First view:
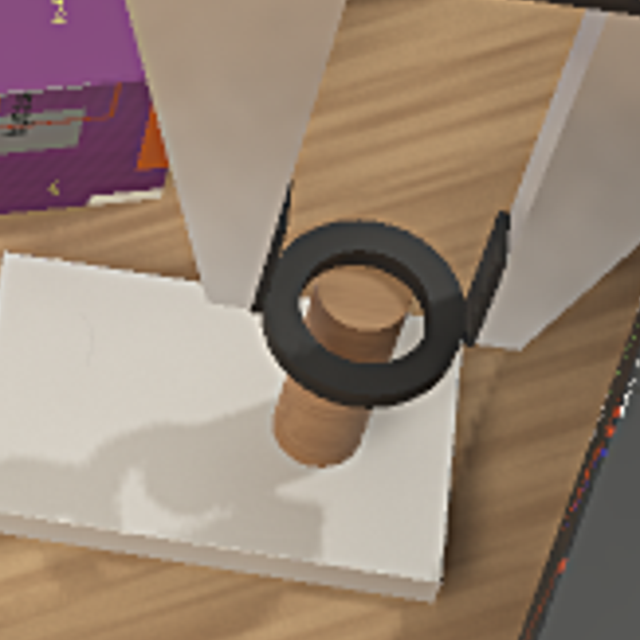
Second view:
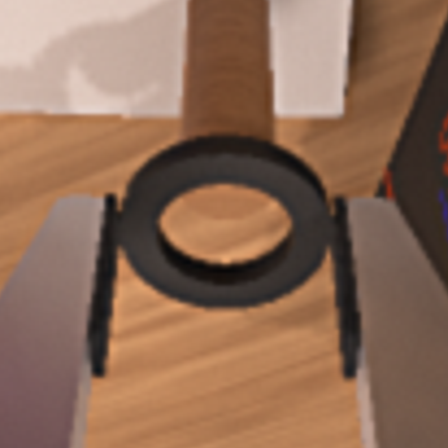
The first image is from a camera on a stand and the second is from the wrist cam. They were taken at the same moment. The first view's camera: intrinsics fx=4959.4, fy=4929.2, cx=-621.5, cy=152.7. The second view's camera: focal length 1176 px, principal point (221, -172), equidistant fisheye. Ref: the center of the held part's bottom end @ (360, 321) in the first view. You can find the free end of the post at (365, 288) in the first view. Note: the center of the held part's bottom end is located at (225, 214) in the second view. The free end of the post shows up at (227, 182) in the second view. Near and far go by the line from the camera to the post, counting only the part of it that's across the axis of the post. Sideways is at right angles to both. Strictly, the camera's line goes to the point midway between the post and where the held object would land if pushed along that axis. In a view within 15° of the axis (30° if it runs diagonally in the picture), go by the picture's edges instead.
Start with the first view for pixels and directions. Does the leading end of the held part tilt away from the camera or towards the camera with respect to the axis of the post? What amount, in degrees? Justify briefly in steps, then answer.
If it were straight, the held part would be seen about 30° from end-on
It's seen about 30° from end-on
Its tail end leans 30 - 30 = 0°
Answer: 0°
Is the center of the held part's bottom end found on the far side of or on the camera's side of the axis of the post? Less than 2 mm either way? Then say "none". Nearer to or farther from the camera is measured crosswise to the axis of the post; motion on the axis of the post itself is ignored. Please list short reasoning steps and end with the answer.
The first view: leading end at (360, 321), post at (365, 288)
The second view: leading end at (225, 214), post at (227, 182)
Let g be the gap along the axis, d the offset away from the first view's camera, and s the offset to the right in the first view
s ≈ 0.8 mm
In the first view it looks -4.4 mm out along the axis: 0.5 g + 0.87 d = -4.4
In the second view it looks 4.1 mm out along the axis: 0.64 g - 0.75 d + 0.15 s = 4.1
Solving: g = 0.2 mm, d = -5.2 mm
Answer: Camera's side
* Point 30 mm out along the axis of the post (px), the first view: (403, 176)
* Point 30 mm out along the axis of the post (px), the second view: (226, 366)
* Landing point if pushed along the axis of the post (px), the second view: (225, 213)
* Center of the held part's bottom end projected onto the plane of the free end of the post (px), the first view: (360, 321)
